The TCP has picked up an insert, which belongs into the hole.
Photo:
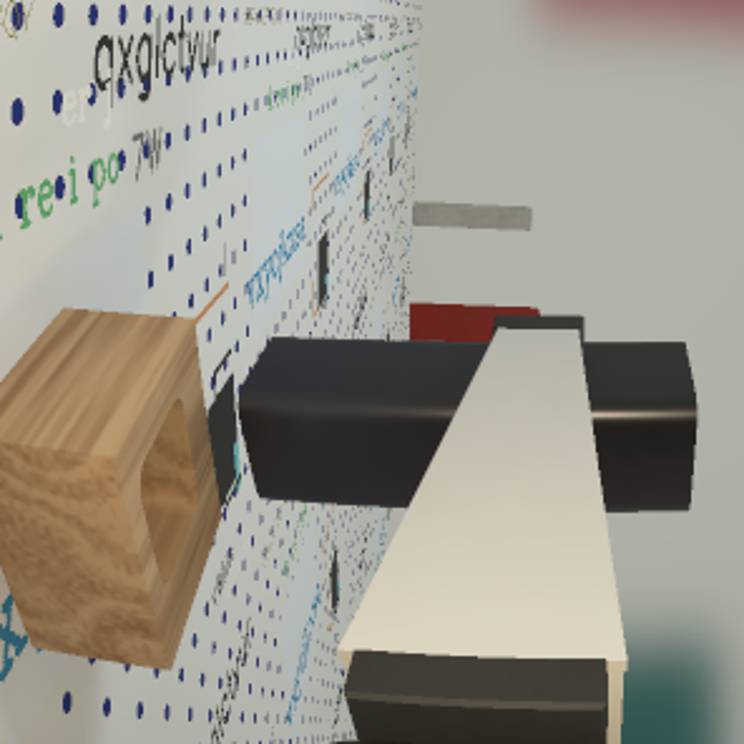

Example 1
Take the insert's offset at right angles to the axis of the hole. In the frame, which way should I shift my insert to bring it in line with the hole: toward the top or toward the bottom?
bottom
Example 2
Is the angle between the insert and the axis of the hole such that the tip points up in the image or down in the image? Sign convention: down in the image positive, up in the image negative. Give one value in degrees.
0
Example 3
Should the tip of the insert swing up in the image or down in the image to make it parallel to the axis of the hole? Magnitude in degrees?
0°
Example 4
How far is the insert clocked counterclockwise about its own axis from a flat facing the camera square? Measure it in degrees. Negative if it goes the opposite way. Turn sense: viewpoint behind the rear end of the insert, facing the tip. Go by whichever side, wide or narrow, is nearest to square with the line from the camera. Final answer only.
35
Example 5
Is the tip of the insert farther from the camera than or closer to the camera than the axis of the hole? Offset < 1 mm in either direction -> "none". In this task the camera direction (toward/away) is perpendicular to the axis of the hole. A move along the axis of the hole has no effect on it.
farther
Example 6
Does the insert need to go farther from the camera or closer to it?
Closer to the camera, by 24 mm.
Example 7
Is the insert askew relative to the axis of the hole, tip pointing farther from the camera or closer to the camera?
farther
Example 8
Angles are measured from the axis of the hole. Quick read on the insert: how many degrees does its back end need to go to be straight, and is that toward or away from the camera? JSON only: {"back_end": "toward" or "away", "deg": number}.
{"back_end": "away", "deg": 8}
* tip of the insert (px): [268, 416]
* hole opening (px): [171, 490]
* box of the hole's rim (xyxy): [136, 388, 199, 594]
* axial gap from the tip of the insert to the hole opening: 14 mm
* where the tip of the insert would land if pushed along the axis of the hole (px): [207, 412]
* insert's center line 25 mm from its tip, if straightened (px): [378, 423]
